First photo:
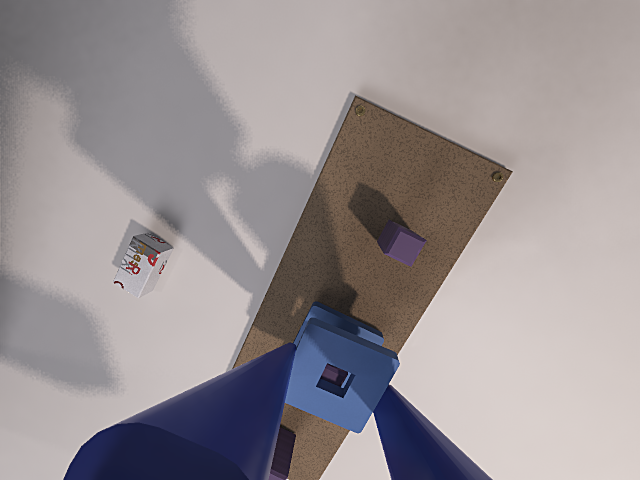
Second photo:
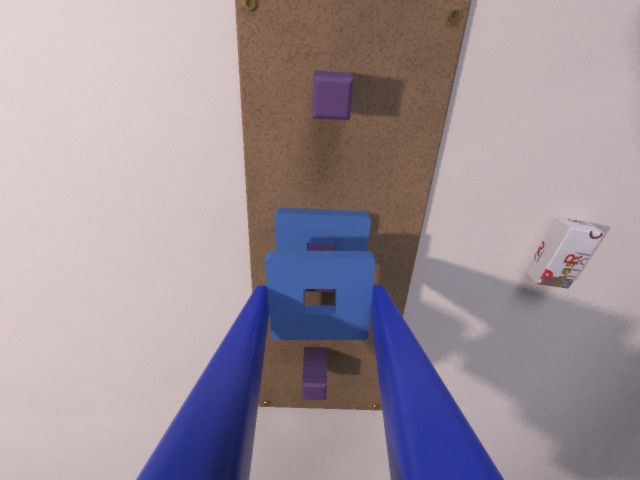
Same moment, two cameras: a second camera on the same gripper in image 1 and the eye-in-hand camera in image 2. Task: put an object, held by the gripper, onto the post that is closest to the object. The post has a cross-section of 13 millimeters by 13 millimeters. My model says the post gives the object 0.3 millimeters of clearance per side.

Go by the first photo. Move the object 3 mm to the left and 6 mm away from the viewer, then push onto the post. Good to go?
Not yet. Turn the object 3 deg clockwise, as seen from its tail end. Then make that move, and slide it straight on.
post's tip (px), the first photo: (330, 380)
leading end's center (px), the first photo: (335, 371)
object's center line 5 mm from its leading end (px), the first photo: (335, 379)
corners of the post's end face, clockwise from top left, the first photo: (324, 367), (344, 377), (335, 393), (315, 384)
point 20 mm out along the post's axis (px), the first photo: (327, 417)
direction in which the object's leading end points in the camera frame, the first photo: [0.09, -0.21, 0.97]
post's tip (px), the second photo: (321, 281)
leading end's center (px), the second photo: (319, 293)
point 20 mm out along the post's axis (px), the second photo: (321, 313)
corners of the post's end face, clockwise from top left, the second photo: (309, 271), (333, 272), (332, 291), (308, 290)
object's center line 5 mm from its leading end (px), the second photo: (319, 300)
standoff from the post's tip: 0 mm
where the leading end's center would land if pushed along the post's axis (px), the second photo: (320, 293)
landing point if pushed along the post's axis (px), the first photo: (335, 371)
